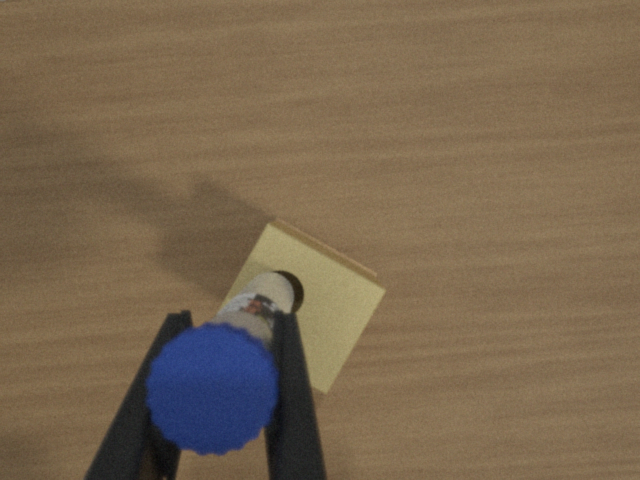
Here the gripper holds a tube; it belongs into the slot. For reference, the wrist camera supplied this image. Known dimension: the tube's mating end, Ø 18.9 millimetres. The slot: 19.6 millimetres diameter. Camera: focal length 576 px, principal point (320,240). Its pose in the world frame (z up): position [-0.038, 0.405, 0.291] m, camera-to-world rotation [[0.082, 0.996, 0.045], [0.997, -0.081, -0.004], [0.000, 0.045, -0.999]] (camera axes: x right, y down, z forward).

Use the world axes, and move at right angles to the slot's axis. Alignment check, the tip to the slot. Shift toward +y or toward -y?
+y

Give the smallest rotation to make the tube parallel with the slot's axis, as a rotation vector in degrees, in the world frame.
[0, 0, 0]

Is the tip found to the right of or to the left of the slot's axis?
Left

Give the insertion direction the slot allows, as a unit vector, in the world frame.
[0.00, 0.00, -1.00]

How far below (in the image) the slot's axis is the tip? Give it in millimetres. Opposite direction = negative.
0.0

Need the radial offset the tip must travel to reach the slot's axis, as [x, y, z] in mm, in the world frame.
[0.3, 3.6, 0.0]

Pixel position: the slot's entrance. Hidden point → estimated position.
(279,294)

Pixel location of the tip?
(270,295)

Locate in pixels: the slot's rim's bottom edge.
(279,318)

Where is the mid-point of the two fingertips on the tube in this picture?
(236,335)

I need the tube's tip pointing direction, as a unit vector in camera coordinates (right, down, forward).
[0.00, -0.04, 1.00]

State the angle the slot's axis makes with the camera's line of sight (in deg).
9°

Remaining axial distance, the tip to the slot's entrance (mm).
Can't tell exactly when looking along the axis: probably 0 to 22 mm. A side view would help.

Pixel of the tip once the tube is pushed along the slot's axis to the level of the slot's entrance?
(270,294)
